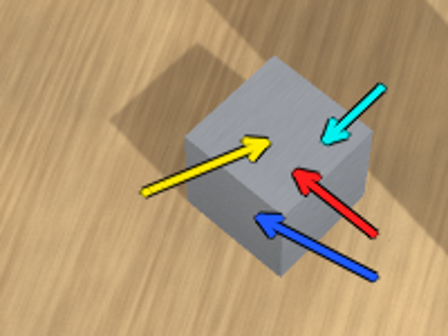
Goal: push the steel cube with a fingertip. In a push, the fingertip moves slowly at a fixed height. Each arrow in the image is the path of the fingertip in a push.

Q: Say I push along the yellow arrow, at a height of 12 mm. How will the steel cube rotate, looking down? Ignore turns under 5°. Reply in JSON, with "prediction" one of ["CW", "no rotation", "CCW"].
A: {"prediction": "CW"}
